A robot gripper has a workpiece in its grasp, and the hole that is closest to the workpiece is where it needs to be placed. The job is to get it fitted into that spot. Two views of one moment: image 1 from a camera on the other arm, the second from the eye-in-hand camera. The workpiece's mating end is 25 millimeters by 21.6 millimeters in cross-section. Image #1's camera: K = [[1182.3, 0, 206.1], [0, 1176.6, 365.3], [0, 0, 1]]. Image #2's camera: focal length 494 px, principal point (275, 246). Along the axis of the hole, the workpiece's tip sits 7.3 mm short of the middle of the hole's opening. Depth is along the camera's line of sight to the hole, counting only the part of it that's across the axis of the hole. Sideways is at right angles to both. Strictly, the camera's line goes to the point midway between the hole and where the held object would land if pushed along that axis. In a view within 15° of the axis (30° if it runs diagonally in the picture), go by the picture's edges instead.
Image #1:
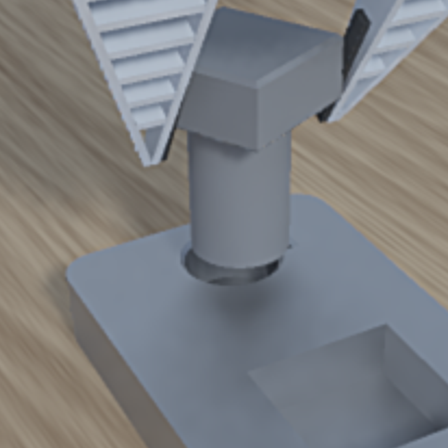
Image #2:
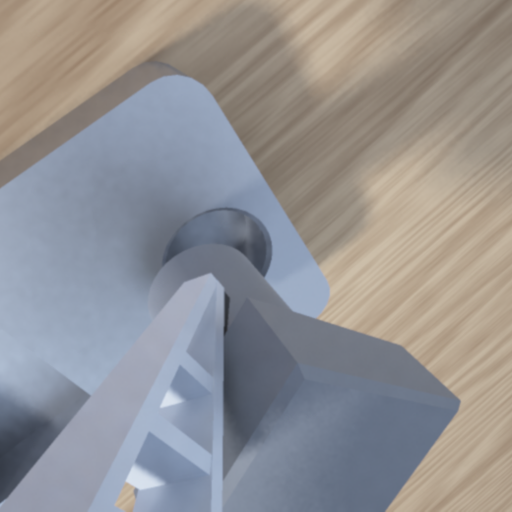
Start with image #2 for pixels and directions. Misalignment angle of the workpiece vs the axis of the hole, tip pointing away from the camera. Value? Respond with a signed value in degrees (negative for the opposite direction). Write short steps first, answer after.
Tip at (204, 294)
30 mm back along its center line: (271, 400)
If it were straight, that would be at (262, 401)
The difference has a component of 4.5 px away from the camera
At about 4.66 px/mm, that's 4.5 / 4.66 = 1.0 mm
Its tail end leans asin(1.0 / 30) = 2° that way, so its tip points toward the camera
Answer: -2
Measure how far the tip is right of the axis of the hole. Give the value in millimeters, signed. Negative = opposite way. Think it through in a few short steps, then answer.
Tip at (204, 294), hole at (219, 261)
Gap along the axis ≈ 7.3 mm
Pushed straight in, it lands at (194, 275)
Its miss has a component of 29.4 px left
Scale that way ≈ 4.92 px/mm
Offset = 29.4 / 4.92 = 6.0 mm
Answer: -6.0
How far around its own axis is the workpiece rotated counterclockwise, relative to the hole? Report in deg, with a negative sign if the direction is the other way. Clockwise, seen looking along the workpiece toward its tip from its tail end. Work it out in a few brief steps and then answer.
Across its tip, its midline runs from (178, 339) to (230, 247)
Matched to the hole, that would run from (159, 329) to (247, 260)
So it's rolled about 27° counterclockwise
Answer: 27
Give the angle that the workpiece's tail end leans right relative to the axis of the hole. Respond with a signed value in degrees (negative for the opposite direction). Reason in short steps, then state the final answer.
Tip at (204, 294)
30 mm back along its center line: (271, 400)
If it were straight, that would be at (262, 401)
The difference has a component of 8.3 px right
At about 7.05 px/mm, that's 8.3 / 7.05 = 1.2 mm
Its tail end leans asin(1.2 / 30) = 2° that way, so its tip points left
Answer: 2
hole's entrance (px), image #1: (232, 255)
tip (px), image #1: (240, 242)
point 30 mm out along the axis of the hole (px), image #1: (228, 137)
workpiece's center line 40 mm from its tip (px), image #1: (238, 69)
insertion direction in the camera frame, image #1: [0.04, 0.77, 0.63]
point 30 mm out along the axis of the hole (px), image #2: (277, 348)
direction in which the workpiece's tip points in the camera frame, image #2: [-0.44, -0.44, 0.79]
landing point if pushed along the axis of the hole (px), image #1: (240, 269)
